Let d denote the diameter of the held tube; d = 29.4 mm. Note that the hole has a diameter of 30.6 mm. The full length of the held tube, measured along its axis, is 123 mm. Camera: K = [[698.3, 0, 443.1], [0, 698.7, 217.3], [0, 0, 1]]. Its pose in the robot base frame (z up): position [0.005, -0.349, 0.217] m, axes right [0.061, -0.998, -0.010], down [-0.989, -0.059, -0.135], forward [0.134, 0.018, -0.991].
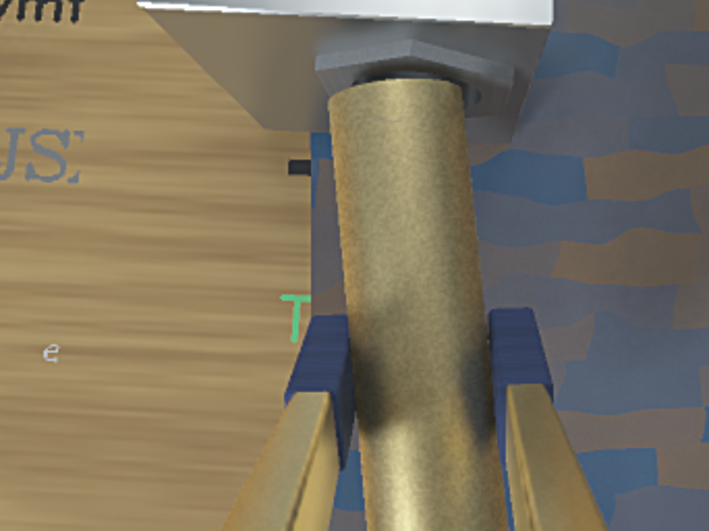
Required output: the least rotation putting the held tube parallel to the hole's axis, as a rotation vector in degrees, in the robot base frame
[0, 3, -9]

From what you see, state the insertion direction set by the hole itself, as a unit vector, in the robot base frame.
[1.00, 0.00, 0.00]

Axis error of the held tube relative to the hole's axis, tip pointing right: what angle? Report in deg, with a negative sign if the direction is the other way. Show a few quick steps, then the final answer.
Tip at (395, 98)
50 mm back along its center line: (418, 325)
If it were straight, that would be at (378, 327)
The difference has a component of 39.2 px right
At about 4.7 px/mm, that's 39.2 / 4.7 = 8.3 mm
Its back end leans asin(8.3 / 50) = 10° that way, so its tip points left
=> -10

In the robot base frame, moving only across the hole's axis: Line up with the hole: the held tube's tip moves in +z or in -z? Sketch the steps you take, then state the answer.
Move right ≈ 4.7 mm, along [0.00, -1.00, -0.08]
Move away from the camera ≈ 9.2 mm, along [0.00, 0.08, -1.00]
z: 4.7 × -0.08 + 9.2 × -1.0 = -9.6 mm
=> -z

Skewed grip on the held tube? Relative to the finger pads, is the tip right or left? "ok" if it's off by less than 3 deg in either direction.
left

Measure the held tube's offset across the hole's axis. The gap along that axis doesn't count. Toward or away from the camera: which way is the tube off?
Toward the camera

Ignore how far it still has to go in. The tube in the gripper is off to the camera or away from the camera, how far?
To the camera, 9.2 mm.

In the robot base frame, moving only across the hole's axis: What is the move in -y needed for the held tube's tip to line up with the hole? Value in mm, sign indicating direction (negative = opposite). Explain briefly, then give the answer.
Move right ≈ 4.7 mm, along [0.00, -1.00, -0.08]
Move away from the camera ≈ 9.2 mm, along [0.00, 0.08, -1.00]
y: 4.7 × -1.0 + 9.2 × 0.08 = -4.0 mm
=> 4.0

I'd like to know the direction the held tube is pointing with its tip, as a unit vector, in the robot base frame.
[0.99, 0.16, 0.05]
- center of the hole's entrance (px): (416, 94)
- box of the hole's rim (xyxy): [351, 71, 481, 112]
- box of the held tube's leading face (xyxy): [328, 78, 461, 114]
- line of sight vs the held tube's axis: 75 deg
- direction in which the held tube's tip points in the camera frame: [-0.10, -0.99, 0.08]
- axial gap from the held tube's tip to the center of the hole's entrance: 4.3 mm
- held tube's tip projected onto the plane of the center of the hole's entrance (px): (396, 79)
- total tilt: 10 deg
